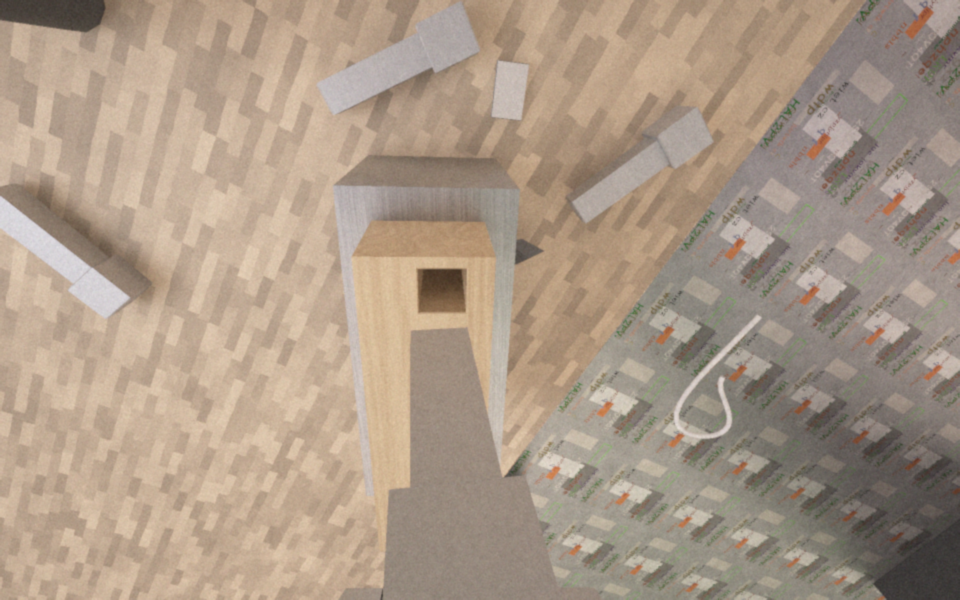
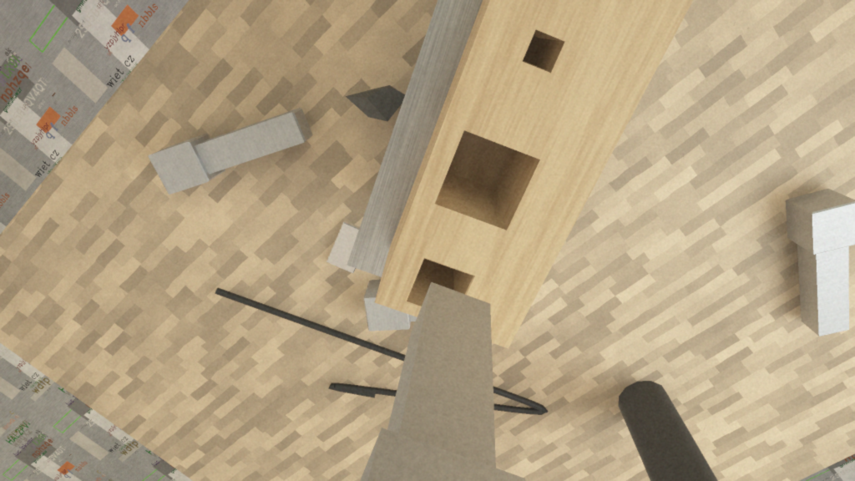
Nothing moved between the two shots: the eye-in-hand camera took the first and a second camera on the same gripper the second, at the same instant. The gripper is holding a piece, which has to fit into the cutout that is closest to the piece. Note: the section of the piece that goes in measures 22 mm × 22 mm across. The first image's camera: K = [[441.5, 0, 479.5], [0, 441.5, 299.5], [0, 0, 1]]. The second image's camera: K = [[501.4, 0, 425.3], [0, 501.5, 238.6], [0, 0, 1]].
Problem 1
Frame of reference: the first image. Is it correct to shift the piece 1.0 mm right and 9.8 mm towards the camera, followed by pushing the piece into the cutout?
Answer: Not yet. Swing the piece's rear end 4 degrees left, pivoting on its leading end. Then make that move, and slide it straight in.
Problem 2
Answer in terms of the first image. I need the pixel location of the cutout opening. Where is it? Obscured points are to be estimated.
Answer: (442, 291)
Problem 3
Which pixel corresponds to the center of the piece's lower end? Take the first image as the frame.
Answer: (439, 351)
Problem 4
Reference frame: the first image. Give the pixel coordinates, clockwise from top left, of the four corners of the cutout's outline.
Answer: (417, 268), (467, 268), (466, 313), (418, 313)
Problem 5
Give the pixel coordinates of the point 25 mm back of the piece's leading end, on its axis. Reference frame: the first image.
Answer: (443, 389)
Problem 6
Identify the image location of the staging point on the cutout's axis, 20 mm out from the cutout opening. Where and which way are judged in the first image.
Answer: (442, 310)
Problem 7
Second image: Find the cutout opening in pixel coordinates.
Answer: (439, 289)
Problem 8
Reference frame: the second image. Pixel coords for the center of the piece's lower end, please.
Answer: (450, 316)
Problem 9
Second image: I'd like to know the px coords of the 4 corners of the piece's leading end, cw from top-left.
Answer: (433, 284), (485, 303), (465, 347), (415, 329)
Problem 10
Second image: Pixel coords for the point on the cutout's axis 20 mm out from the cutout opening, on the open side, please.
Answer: (438, 313)
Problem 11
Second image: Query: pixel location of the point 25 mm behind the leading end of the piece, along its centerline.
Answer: (445, 357)
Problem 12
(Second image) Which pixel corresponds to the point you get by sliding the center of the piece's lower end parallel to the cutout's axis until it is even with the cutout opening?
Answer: (450, 271)
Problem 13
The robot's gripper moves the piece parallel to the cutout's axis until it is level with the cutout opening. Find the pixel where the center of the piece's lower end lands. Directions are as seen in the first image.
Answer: (440, 310)
